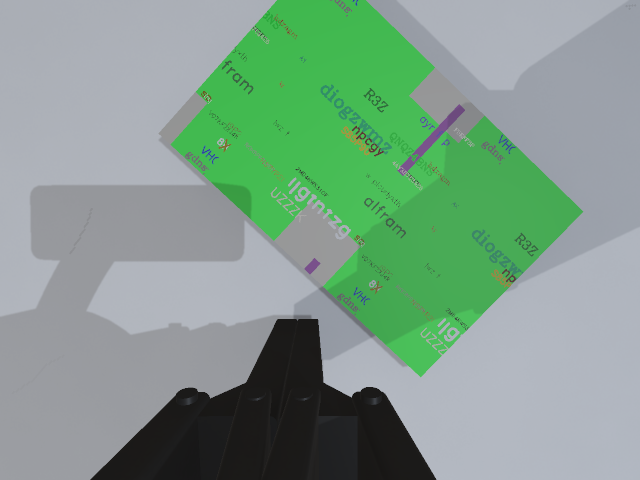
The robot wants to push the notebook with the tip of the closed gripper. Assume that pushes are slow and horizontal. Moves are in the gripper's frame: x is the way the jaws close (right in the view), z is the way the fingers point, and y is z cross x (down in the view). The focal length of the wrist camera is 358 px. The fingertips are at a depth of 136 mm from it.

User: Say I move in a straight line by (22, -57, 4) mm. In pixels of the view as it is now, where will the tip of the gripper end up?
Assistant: (355, 195)

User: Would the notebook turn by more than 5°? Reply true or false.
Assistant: false

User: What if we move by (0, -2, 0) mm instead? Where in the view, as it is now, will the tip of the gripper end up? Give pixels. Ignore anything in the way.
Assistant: (297, 340)

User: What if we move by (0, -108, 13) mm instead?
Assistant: (295, 60)

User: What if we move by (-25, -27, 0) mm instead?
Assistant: (230, 277)
